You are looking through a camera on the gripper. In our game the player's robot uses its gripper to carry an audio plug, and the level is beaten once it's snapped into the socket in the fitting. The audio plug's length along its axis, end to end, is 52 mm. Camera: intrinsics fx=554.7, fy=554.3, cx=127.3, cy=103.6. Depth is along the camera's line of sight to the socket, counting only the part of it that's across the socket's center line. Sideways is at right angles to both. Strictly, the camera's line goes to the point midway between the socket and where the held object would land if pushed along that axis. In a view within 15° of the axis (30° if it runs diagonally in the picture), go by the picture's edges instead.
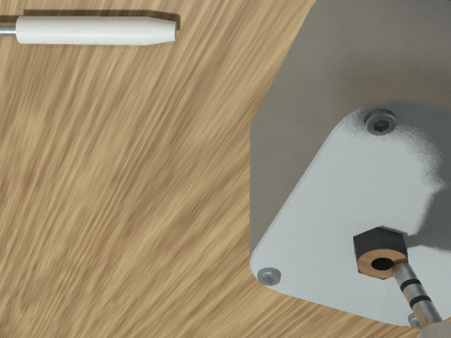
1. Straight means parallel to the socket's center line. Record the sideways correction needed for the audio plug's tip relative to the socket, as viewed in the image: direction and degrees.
Right, 13°

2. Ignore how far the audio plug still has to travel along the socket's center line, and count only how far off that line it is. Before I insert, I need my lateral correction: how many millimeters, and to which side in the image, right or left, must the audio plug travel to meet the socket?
2.8 mm, left
